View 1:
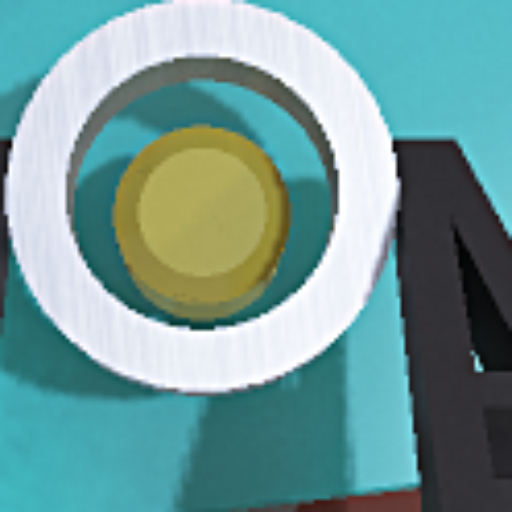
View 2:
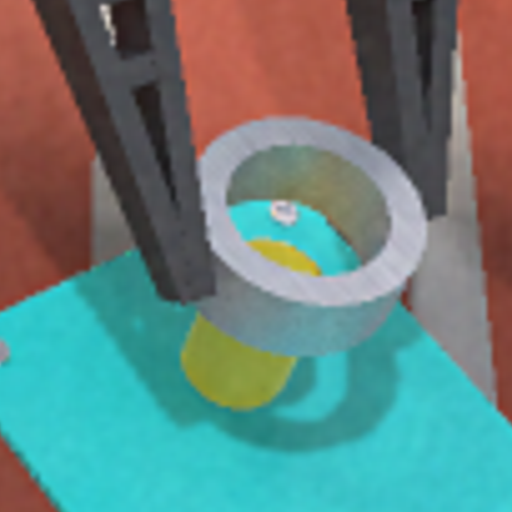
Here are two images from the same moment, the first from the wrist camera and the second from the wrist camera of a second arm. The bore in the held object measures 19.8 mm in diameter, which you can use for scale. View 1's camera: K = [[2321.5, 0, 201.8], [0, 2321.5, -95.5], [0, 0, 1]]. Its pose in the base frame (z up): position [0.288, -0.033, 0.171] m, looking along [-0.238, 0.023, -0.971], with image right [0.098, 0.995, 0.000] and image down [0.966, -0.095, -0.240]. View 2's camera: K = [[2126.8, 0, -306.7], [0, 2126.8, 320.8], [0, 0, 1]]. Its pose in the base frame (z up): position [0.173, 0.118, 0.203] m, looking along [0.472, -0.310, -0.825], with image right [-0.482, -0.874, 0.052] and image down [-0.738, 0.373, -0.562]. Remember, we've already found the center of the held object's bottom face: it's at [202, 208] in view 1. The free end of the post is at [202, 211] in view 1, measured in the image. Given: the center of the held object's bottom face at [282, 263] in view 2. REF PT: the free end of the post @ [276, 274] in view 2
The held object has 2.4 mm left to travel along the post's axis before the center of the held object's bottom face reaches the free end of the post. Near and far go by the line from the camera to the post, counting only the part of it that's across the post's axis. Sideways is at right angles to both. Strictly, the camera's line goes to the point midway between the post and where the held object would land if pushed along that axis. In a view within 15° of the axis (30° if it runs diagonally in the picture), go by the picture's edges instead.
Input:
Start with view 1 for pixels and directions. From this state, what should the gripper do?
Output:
It's lined up and straight, so guide it straight on.
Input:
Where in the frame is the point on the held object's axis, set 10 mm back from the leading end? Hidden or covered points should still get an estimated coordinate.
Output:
[202, 192]
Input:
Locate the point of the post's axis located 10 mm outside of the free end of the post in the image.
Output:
[202, 196]
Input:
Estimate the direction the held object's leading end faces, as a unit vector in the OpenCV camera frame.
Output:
[0.00, 0.24, 0.97]
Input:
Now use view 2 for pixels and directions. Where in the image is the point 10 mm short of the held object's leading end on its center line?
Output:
[305, 214]
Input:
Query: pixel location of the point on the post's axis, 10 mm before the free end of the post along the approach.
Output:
[299, 226]
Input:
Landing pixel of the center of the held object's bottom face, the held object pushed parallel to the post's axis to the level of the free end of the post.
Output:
[276, 274]
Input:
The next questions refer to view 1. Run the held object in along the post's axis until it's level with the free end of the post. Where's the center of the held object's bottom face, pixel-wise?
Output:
[202, 211]
